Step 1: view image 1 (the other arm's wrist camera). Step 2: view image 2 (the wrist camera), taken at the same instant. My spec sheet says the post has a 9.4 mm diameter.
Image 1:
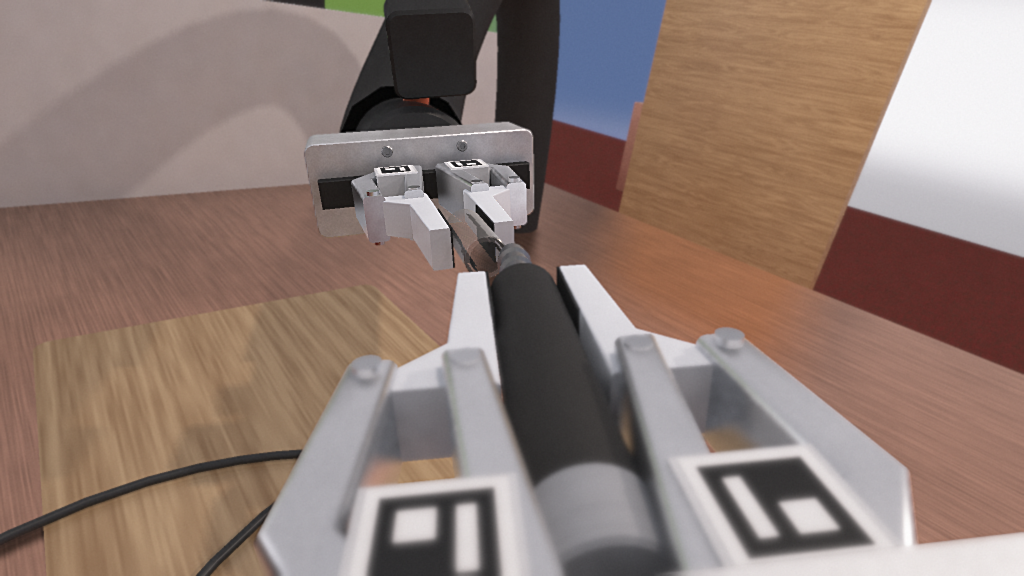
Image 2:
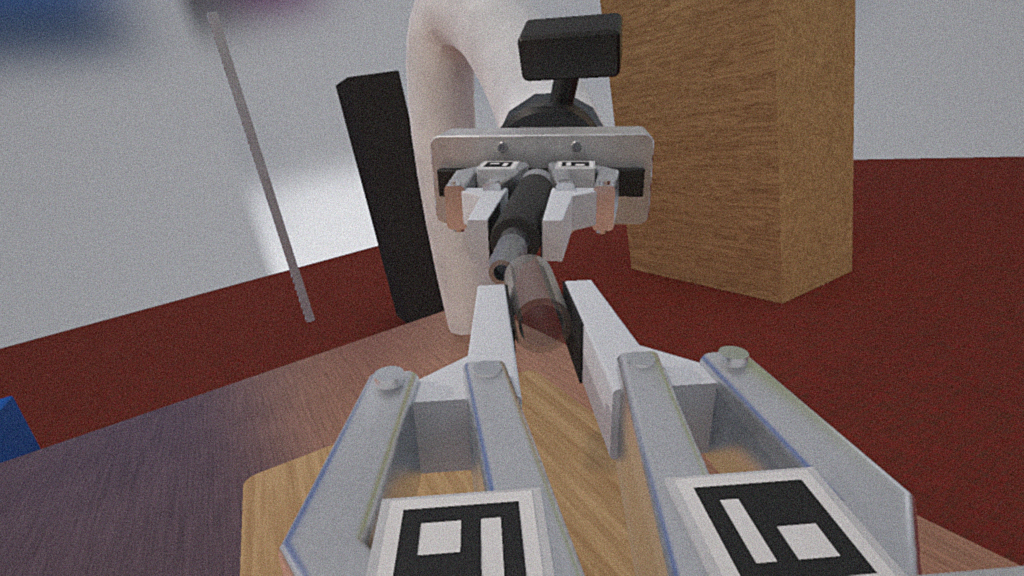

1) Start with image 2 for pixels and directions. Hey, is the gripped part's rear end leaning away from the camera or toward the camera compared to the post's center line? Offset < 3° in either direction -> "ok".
Toward
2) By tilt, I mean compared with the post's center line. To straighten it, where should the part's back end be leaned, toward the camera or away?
It should be leaned away from the camera.
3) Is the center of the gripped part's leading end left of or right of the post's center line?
Right
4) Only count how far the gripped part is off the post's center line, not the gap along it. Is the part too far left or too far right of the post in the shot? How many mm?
Right, 7.1 mm
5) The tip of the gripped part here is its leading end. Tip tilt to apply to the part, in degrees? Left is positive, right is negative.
-10°
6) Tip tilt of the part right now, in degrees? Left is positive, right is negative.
+10°
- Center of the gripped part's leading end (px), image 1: (486, 257)
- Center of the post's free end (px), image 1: (512, 255)
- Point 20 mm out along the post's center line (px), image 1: (506, 234)
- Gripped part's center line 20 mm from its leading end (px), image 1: (471, 237)
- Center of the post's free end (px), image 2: (501, 272)
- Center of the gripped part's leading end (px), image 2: (528, 277)
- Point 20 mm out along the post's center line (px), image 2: (489, 302)
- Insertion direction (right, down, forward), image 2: [0.12, -0.39, 0.91]
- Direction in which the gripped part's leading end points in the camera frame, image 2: [-0.08, -0.37, 0.93]
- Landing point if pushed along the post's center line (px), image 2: (529, 275)
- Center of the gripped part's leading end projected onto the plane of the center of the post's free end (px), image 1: (486, 259)
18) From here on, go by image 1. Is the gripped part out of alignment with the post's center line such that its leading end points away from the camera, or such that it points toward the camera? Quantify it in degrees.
3° away
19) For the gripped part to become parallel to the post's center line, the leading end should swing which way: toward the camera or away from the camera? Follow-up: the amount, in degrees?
3° toward
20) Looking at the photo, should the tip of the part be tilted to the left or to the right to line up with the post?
To the left.
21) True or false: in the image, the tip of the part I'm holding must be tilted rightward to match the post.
False
